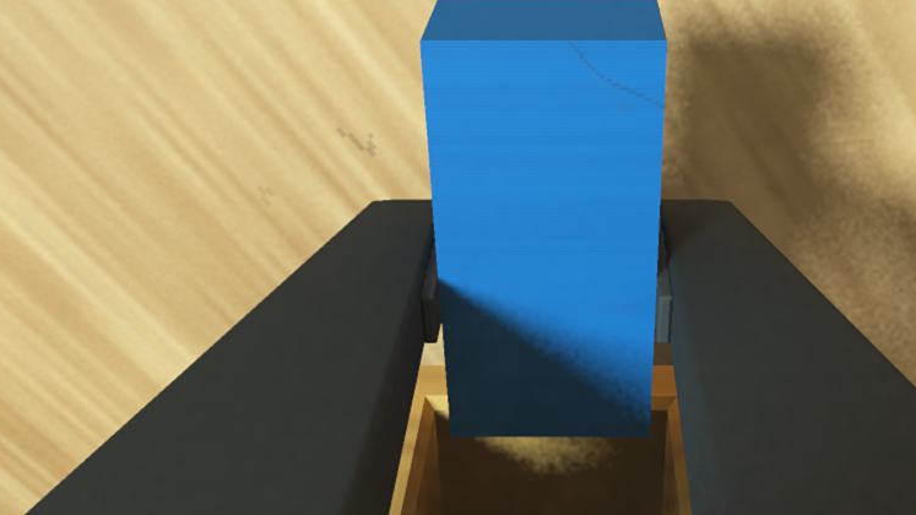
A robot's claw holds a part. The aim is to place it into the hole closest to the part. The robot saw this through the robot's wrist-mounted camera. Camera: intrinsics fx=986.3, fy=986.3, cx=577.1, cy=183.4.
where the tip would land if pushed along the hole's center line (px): (552, 440)
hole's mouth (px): (548, 462)
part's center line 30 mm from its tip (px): (546, 93)
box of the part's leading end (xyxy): [450, 359, 649, 437]
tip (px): (551, 396)

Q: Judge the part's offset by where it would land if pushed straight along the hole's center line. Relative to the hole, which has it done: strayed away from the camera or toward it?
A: away

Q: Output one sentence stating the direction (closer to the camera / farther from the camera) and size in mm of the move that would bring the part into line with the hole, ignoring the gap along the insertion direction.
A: Move it 2.9 mm closer to the camera.
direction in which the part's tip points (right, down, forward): [0.00, 0.88, 0.47]

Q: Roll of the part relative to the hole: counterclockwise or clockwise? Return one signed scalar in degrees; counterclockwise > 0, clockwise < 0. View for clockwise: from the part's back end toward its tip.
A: 0
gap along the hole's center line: 5.3 mm
